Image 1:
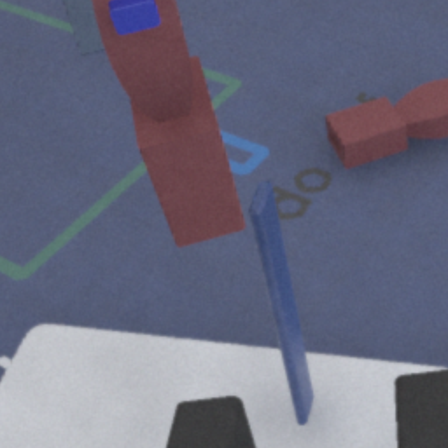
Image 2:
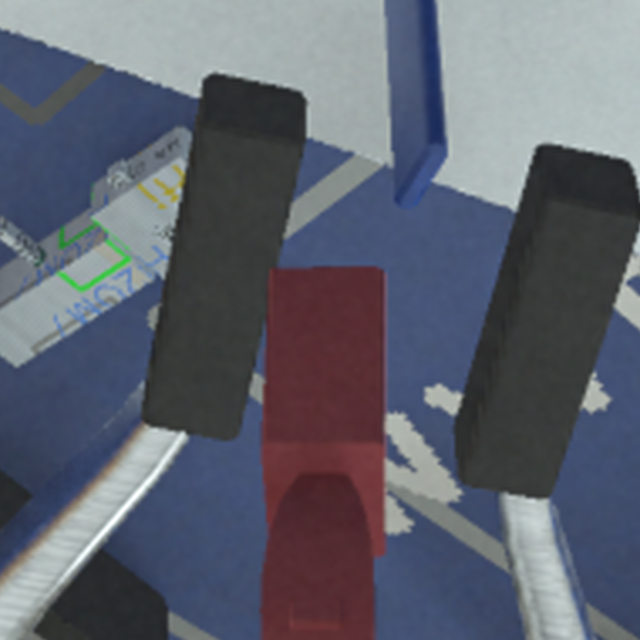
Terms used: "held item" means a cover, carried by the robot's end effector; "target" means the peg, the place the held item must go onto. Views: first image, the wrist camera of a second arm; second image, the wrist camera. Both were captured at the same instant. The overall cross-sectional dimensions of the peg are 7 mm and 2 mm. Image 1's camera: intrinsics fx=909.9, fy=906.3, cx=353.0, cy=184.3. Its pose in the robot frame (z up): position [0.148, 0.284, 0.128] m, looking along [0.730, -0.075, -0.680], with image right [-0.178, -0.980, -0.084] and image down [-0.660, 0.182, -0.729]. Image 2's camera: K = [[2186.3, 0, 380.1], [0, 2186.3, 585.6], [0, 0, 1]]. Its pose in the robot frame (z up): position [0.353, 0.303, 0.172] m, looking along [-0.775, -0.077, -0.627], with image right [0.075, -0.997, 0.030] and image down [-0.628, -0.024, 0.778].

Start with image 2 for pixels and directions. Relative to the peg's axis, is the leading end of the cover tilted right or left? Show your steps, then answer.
Leading end at (329, 325)
20 mm back along its center line: (324, 531)
If it were straight, that would be at (333, 520)
The difference has a component of 10.1 px left
At about 13.83 px/mm, that's 10.1 / 13.83 = 0.7 mm
Its rear end leans asin(0.7 / 20) = 2° that way, so its leading end points right
Answer: Right
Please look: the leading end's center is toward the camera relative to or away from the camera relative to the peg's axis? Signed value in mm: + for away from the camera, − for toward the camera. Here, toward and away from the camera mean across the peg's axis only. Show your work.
Image 2: leading end at (329, 325), peg at (421, 180)
Image 1: leading end at (203, 201), peg at (259, 195)
Let g be the gap along the axis, d the offset away from image 2's camera, and s the offset to the right in image 2
s ≈ -7.6 mm
In image 2 it looks 10.6 mm out along the axis: 0.65 g + 0.76 d + 0.03 s = 10.6
In image 1 it looks 0.8 mm out along the axis: 0.74 g - 0.67 d + 0.04 s = 0.8
Solving: g = 8.1 mm, d = 7.3 mm
Answer: 7.3
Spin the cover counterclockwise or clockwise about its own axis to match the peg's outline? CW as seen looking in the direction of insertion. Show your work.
Across its leading end, its midline runs from (273, 325) to (385, 325)
Matched to the peg, that would run from (277, 308) to (380, 342)
So it's rolled about 26° counterclockwise
Answer: Clockwise
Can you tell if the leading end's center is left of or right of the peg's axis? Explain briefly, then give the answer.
Leading end at (329, 325), peg at (421, 180)
Gap along the axis ≈ 8.1 mm
Pushed straight on, it lands at (327, 254)
Its miss has a component of 96.3 px left
Scale that way ≈ 12.69 px/mm
Offset = 96.3 / 12.69 = 7.6 mm
Answer: Left
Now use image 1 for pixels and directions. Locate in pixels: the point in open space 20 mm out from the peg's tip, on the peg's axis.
(235, 80)
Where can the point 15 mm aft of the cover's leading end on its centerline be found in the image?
(174, 114)
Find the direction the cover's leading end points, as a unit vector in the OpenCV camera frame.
[0.10, 0.68, 0.73]
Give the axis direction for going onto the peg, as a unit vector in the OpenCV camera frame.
[0.08, 0.73, 0.68]
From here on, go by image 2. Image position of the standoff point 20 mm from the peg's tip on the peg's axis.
(432, 365)
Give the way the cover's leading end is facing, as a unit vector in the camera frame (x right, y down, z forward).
[0.01, -0.82, 0.58]
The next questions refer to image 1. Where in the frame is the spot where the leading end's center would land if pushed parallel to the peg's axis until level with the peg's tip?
(215, 244)
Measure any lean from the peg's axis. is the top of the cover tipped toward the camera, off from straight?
yes
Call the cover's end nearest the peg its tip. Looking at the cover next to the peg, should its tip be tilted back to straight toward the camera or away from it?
Its tip should be tilted back toward the camera.
